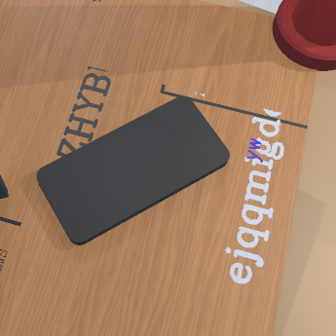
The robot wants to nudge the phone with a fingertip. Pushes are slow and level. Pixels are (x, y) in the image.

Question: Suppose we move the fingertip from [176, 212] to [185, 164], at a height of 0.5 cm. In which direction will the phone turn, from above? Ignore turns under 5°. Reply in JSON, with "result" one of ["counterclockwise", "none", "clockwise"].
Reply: {"result": "counterclockwise"}

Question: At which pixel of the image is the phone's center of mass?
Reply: [133, 167]

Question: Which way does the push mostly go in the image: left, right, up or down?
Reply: up
